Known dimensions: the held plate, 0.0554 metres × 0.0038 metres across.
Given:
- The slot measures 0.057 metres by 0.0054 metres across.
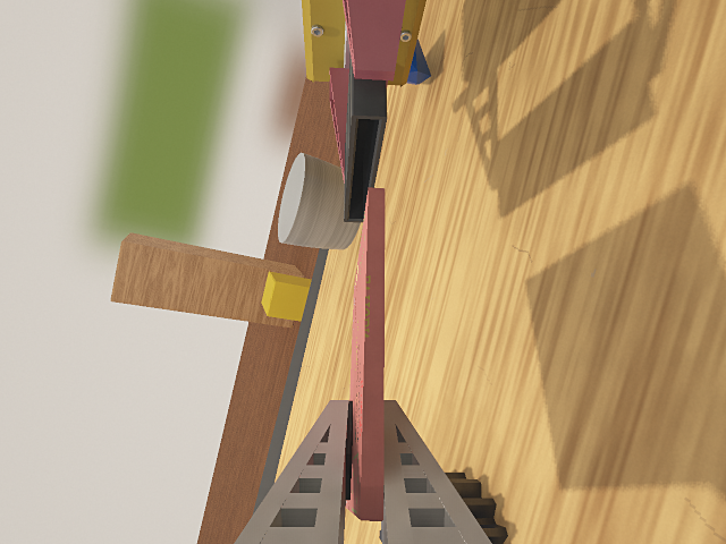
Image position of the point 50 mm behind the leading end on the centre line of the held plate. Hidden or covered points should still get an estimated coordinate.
(361, 437)
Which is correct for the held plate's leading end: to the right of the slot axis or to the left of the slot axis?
Right
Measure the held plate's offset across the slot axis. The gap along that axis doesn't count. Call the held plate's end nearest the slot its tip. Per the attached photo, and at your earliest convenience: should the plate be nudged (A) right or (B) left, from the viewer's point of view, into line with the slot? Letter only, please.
B
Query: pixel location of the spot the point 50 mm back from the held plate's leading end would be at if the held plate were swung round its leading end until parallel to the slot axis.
(367, 438)
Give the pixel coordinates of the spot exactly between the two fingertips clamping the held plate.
(362, 419)
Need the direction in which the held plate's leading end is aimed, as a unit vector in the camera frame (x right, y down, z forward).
[0.03, -0.90, 0.44]
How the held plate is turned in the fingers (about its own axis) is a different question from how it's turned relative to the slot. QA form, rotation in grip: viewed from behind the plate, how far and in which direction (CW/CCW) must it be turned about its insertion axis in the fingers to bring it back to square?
4° CCW
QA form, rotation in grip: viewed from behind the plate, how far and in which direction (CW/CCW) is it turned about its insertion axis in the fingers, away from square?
4° CW
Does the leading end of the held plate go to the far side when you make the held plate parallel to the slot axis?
No
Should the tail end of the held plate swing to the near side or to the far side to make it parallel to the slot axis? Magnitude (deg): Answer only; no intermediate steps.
Far side, 6 degrees
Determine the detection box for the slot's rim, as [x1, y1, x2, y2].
[348, 120, 379, 220]
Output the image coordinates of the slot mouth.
(361, 180)
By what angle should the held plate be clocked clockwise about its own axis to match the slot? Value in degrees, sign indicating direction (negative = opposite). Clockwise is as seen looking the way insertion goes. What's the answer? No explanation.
0
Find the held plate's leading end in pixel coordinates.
(366, 247)
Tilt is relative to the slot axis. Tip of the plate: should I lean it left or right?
Left.
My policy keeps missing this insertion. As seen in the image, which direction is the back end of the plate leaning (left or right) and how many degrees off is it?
Left, 2 degrees
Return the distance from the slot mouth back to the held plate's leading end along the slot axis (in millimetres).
26 mm
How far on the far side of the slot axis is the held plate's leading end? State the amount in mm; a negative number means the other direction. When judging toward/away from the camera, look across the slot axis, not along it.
-7
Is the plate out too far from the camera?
No
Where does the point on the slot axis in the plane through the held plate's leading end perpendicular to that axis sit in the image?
(361, 257)
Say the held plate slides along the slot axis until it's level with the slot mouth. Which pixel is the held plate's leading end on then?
(366, 166)
